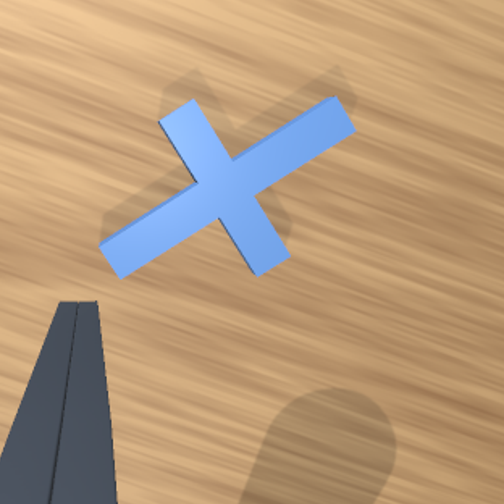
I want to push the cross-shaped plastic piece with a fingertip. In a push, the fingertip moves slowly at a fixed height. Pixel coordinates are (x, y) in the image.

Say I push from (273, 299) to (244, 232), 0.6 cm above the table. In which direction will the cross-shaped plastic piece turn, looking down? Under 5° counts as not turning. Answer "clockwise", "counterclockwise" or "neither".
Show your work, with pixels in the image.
In the image, it goes mostly up.
The center of mass is at (223, 188).
The push's line passes through the center of mass.
Pushing up, through the center of mass, slides it with almost no turn.
Answer: neither
